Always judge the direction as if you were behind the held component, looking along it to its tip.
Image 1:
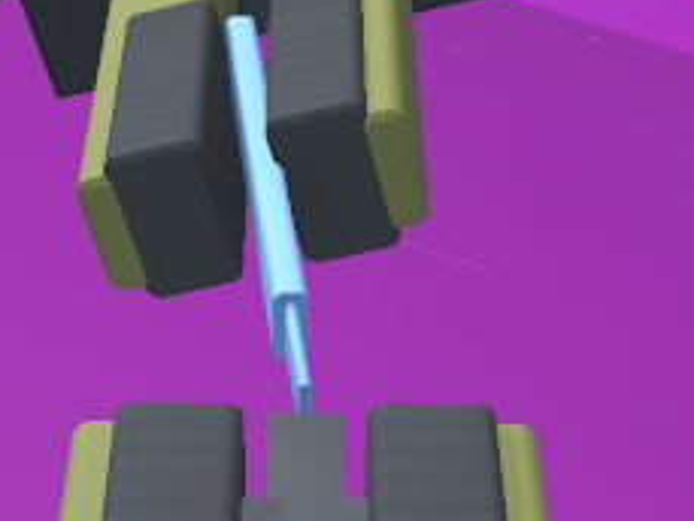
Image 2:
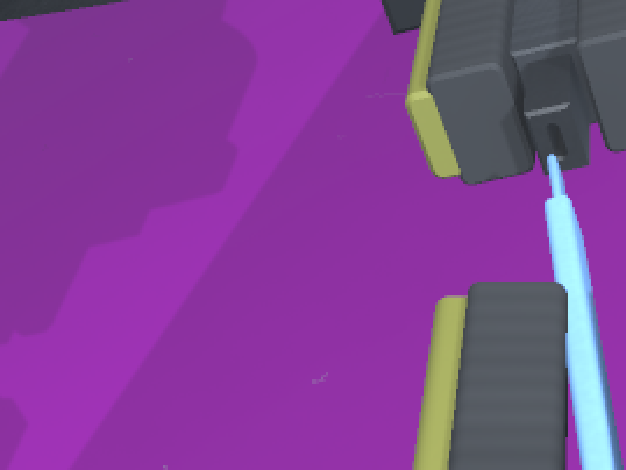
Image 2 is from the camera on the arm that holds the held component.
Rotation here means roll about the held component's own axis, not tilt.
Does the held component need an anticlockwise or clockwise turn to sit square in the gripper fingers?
clockwise

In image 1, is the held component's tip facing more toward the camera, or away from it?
toward

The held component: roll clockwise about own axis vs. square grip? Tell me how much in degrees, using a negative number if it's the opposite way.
-16
